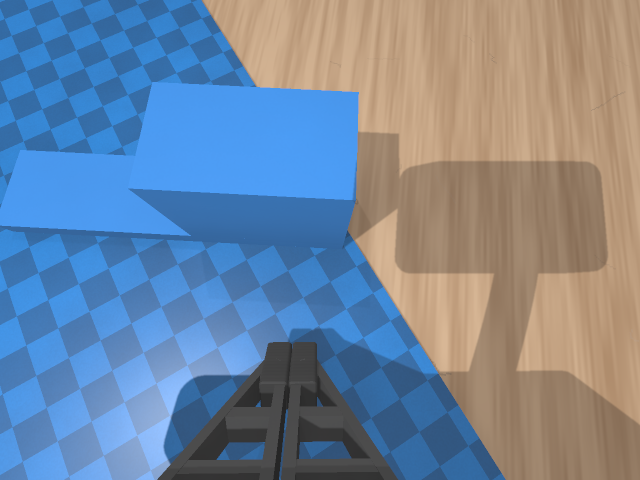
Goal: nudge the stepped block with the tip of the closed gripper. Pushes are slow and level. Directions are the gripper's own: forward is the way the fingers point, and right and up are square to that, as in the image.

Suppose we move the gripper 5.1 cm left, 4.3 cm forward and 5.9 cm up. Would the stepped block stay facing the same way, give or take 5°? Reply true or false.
false

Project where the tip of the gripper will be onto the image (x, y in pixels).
(182, 184)

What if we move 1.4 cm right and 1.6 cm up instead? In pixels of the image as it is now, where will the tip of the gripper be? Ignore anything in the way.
(327, 318)

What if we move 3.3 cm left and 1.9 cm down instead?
(214, 392)
